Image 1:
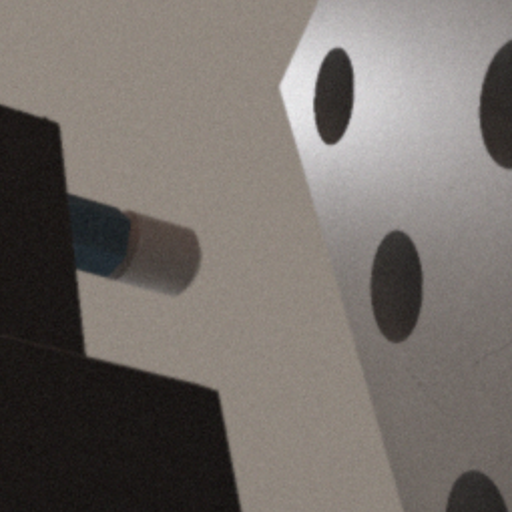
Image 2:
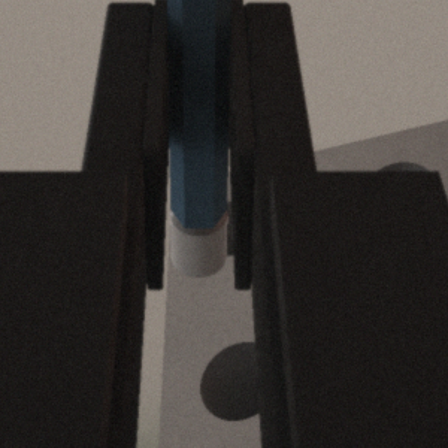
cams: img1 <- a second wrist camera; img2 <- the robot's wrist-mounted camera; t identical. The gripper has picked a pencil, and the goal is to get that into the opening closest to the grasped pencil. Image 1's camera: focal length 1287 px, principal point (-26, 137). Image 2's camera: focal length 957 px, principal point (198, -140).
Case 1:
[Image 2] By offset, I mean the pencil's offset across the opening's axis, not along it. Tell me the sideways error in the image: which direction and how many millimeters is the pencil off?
Right, 1.7 mm

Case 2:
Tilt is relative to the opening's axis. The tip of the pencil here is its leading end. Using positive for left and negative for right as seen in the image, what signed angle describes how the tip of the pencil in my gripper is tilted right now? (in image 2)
17°

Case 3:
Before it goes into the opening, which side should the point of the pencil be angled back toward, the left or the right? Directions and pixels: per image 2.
It should be angled back toward the right.
